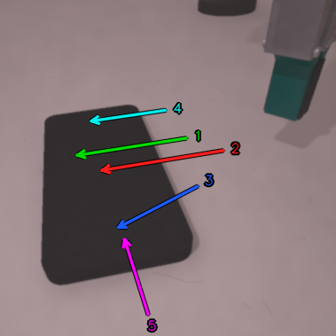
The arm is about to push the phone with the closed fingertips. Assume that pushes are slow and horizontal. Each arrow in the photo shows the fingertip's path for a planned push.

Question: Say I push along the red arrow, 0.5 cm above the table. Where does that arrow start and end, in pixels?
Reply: From (223, 150) to (102, 170)

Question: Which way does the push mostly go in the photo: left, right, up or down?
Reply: left

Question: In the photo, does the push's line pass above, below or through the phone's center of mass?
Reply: Through it

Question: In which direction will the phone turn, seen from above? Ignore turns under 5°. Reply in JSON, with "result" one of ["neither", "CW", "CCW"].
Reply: {"result": "neither"}
